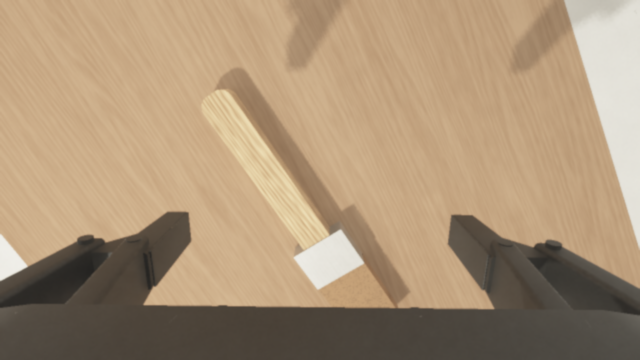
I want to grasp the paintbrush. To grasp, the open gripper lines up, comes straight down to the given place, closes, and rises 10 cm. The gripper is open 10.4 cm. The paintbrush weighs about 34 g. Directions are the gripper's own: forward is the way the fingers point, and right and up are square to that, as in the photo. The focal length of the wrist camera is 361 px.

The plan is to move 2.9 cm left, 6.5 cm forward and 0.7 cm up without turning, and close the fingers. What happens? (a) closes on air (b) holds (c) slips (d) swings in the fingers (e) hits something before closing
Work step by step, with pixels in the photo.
Open fingertips: [178, 169] and [361, 171]
Their height above the table: 0.7 cm
Way in: clear.
The fingers overlap it by 0.5 cm from their tips.
Width at the pads: 2.8 cm
Once gripped, the pads press on it head-on.
Weight: about 34 g
Center of mass: [313, 233], 4.8 cm horizontally from the middle of where it's gripped
The pads can hold that.
Answer: b

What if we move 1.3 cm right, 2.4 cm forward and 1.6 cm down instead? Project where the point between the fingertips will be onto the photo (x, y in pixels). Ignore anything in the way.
[346, 237]

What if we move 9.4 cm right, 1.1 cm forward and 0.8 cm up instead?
[542, 202]

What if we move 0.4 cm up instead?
[319, 218]

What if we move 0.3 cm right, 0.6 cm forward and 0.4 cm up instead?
[327, 212]

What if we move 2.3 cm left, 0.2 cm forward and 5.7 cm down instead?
[267, 342]

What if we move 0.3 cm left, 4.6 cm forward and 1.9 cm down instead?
[313, 224]

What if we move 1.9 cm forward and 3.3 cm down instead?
[318, 275]
